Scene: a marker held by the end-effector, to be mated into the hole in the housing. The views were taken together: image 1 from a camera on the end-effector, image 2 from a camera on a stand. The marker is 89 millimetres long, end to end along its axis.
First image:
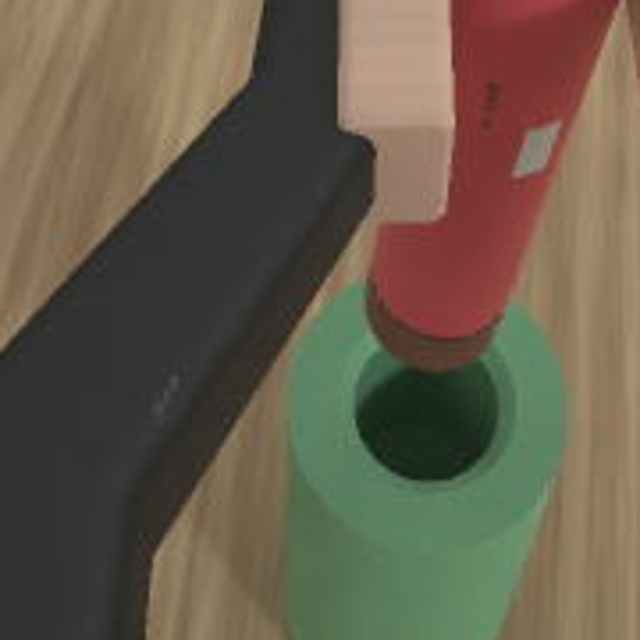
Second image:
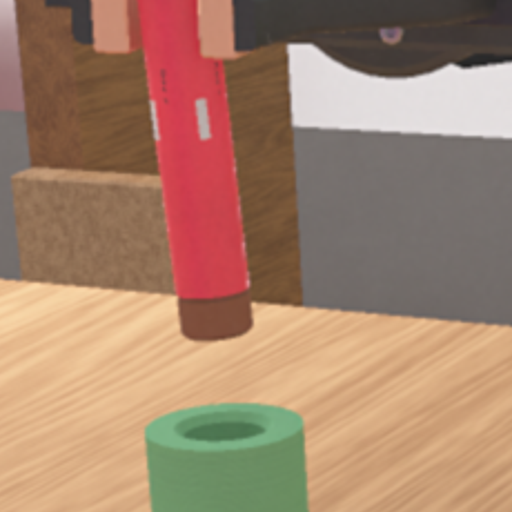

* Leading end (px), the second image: (218,333)
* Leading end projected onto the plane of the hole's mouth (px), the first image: (418,383)
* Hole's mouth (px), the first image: (427,399)
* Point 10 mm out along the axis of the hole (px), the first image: (433,361)
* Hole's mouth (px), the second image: (224,425)
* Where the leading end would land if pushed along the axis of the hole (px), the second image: (224,428)
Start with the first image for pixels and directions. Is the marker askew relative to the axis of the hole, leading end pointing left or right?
Left
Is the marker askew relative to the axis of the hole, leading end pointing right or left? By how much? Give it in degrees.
Left, 3.3°
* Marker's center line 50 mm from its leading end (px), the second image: (186,77)
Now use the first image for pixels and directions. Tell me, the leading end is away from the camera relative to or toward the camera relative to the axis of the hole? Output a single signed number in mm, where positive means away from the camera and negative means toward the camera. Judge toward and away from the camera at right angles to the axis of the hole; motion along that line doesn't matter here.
1
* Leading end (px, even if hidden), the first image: (431,306)
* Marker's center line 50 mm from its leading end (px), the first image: (512,30)
